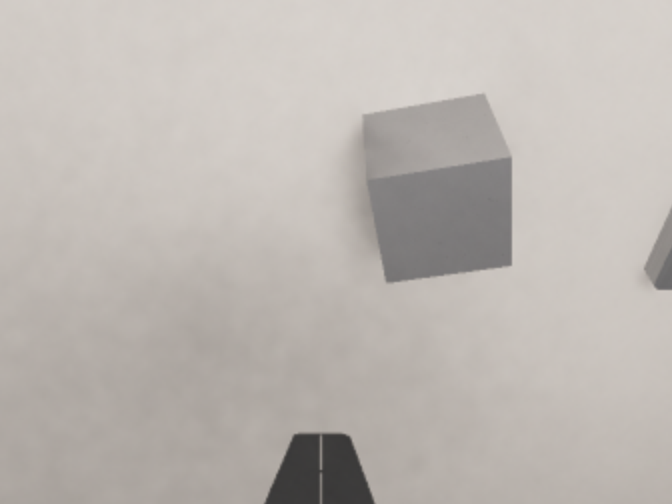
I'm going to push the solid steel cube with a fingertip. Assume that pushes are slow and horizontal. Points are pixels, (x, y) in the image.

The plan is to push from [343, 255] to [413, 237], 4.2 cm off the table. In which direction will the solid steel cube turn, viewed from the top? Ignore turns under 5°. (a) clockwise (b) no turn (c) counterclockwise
c
